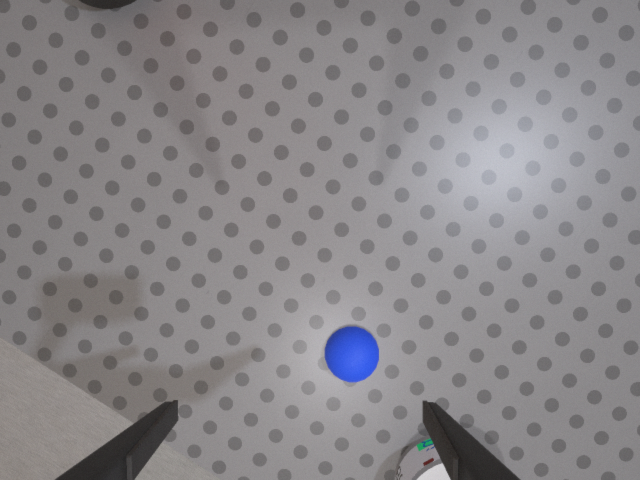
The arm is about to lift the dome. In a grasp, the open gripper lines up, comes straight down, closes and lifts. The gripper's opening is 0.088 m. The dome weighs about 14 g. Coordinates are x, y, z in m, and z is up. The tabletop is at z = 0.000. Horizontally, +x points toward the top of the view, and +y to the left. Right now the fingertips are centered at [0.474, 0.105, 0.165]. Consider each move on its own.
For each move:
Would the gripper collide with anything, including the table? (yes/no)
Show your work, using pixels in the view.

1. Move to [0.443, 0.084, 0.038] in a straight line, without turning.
Path of the gripper's tip: [299, 410] to [341, 359]
Height above the table: 0.165 m to 0.038 m
Nothing is in the way.
Answer: no

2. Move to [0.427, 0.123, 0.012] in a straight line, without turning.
Path of the gripper's tip: [299, 410] to [290, 366]
Height above the table: 0.165 m to 0.012 m
After 0.151 m, a finger hits the dome at [351, 364].
Answer: yes
